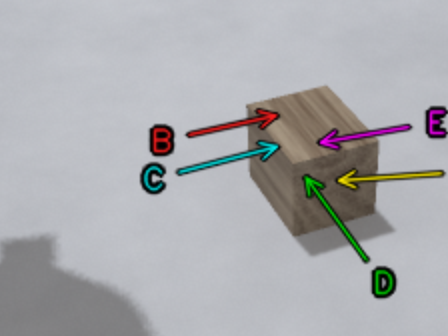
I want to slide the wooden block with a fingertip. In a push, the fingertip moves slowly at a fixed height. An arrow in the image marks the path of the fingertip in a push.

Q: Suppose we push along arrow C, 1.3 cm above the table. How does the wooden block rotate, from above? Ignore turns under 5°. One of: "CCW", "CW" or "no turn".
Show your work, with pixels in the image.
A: The push goes from (179, 172) to (276, 146).
In the image, it goes mostly right.
The center of mass is at (310, 159). Projected to the push's height, it's at (310, 167).
The push's line passes above the center of mass.
Pushing right, above the center of mass, turns it clockwise.
Answer: CW
